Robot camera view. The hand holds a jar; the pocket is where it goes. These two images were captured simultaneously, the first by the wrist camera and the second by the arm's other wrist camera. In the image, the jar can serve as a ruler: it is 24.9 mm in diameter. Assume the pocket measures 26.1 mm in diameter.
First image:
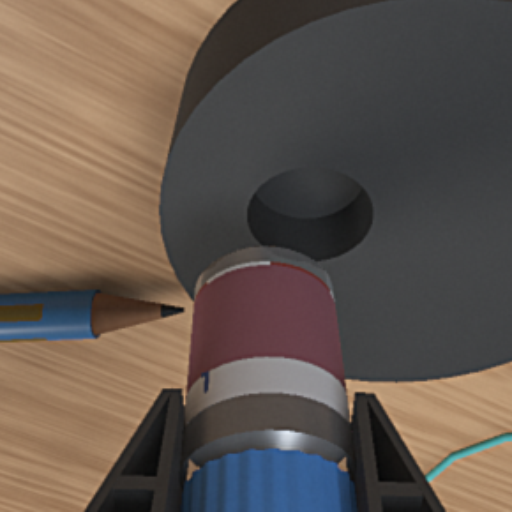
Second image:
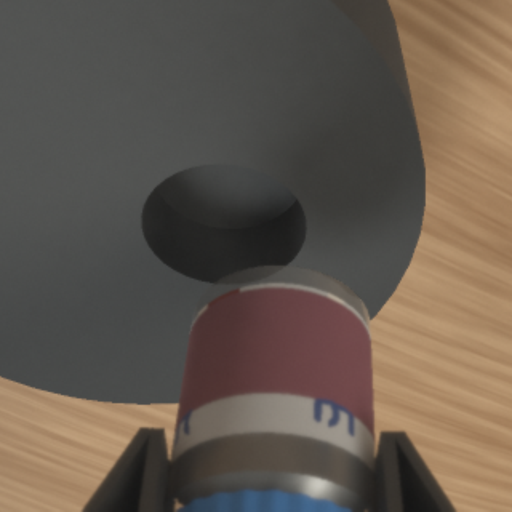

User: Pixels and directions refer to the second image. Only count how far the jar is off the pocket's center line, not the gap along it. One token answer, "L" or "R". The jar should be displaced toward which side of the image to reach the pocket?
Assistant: L
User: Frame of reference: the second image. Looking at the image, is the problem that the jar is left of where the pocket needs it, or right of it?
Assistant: It's right of it.
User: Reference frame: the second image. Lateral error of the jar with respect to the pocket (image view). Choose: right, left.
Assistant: Right
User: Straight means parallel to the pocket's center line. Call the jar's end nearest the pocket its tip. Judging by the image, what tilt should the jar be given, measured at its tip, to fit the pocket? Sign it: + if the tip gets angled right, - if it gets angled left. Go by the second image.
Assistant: -2°
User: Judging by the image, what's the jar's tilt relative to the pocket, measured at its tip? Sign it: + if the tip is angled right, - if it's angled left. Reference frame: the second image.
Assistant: 2°
